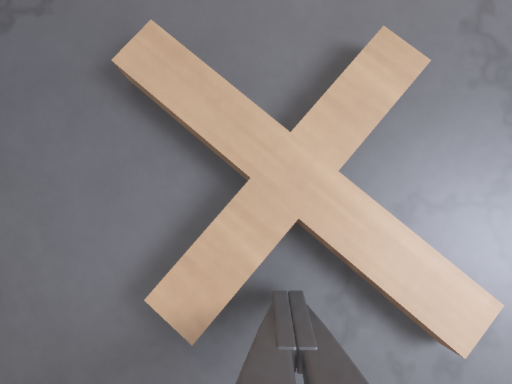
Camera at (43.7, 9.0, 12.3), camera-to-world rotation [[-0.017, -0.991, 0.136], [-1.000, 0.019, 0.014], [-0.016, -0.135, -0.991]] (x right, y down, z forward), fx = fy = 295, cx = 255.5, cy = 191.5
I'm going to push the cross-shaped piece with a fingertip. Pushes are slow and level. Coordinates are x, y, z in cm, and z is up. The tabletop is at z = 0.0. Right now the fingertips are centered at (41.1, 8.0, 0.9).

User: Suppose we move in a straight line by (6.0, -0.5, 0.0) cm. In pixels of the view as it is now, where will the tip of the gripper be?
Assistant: (294, 143)

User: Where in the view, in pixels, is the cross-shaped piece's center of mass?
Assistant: (292, 178)

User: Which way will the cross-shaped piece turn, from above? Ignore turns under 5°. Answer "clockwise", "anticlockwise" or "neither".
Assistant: neither
